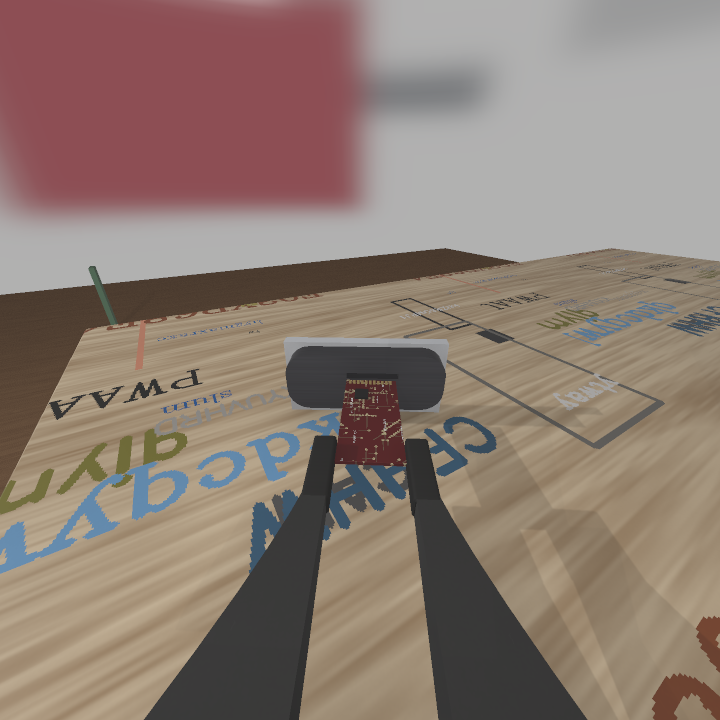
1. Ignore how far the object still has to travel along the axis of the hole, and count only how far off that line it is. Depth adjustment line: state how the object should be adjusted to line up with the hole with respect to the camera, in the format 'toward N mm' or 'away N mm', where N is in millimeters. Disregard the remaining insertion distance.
toward 2.5 mm

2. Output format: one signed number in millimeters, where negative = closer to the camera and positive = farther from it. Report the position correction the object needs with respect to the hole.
-2.5

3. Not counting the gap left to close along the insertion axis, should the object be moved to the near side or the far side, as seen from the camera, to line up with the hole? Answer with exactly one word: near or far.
near

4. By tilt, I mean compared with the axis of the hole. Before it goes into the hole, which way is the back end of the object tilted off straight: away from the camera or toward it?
The back end is tilted 2° toward the camera.

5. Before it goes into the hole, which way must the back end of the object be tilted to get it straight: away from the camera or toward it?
The back end must be tilted 2° away from the camera.

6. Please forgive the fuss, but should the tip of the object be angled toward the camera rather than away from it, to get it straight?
Yes
